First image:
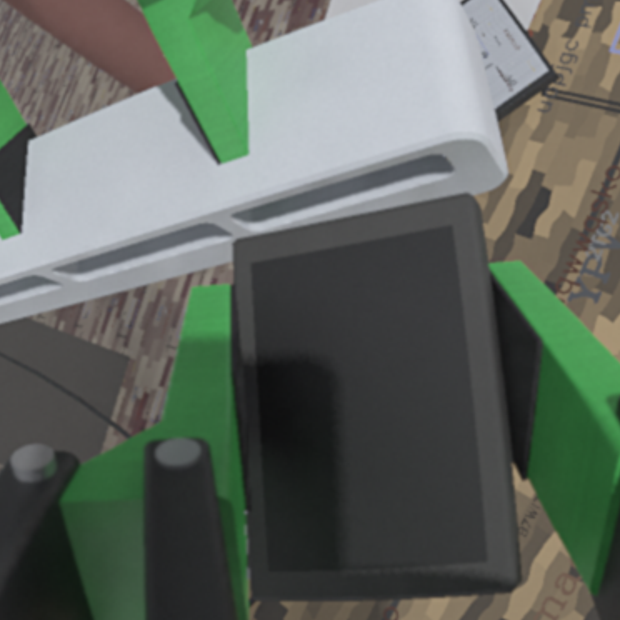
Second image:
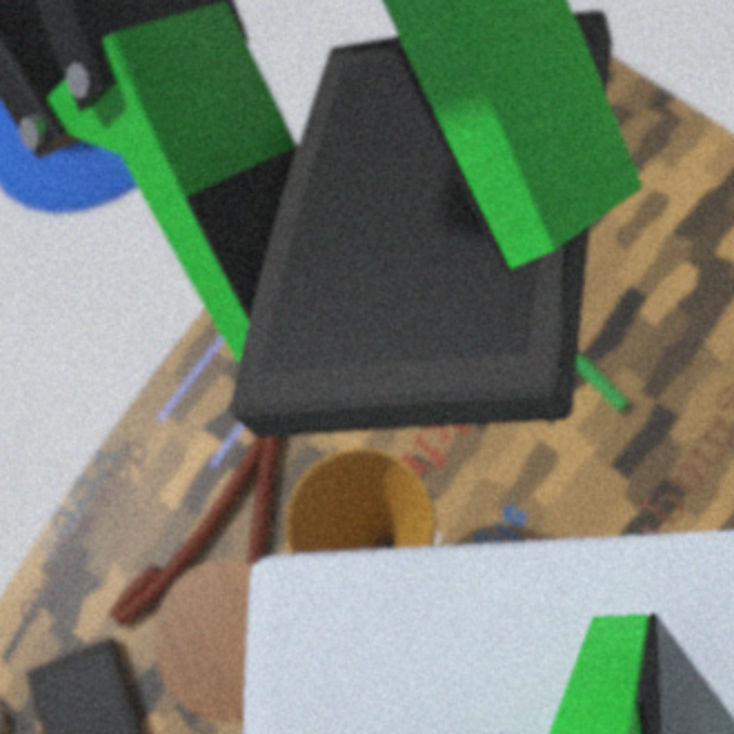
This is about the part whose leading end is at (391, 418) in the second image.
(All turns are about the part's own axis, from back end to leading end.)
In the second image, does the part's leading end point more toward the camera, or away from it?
Toward
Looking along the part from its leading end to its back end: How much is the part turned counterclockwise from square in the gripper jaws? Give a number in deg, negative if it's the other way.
-25
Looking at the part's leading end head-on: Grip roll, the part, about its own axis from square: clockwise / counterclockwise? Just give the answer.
Clockwise
